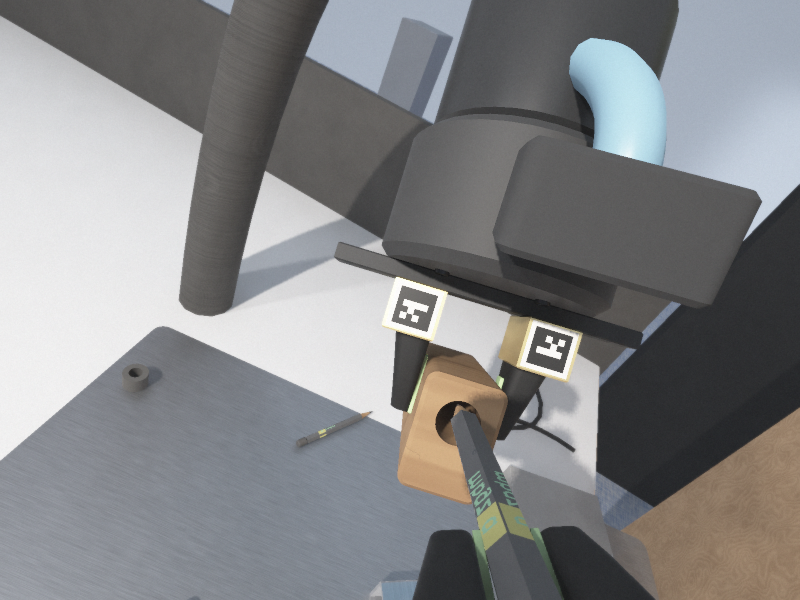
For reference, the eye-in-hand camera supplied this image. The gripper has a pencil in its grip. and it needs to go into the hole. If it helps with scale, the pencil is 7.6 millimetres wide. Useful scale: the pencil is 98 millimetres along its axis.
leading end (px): (457,405)
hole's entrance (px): (458,423)
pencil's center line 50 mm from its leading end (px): (484,480)
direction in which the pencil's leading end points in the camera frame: [0.03, -0.04, 1.00]
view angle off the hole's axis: 18.1°
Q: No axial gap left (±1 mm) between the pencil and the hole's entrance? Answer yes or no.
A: yes
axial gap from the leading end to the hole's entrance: 0.2 mm
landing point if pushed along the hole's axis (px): (457,404)
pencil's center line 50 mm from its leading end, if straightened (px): (484,477)
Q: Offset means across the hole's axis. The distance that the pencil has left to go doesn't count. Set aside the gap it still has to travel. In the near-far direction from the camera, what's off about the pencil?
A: It's too near the camera.
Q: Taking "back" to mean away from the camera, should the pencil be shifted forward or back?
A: back
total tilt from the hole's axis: 0.6°
